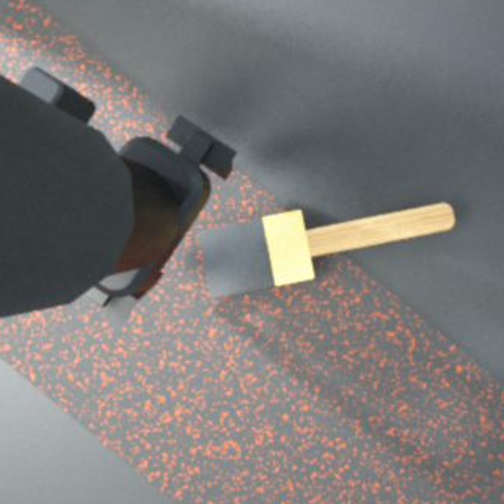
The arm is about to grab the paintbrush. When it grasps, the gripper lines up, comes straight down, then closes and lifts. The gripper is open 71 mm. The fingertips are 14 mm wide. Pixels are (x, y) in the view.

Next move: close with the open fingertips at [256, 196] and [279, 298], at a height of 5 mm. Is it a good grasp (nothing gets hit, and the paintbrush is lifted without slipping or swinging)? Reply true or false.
true
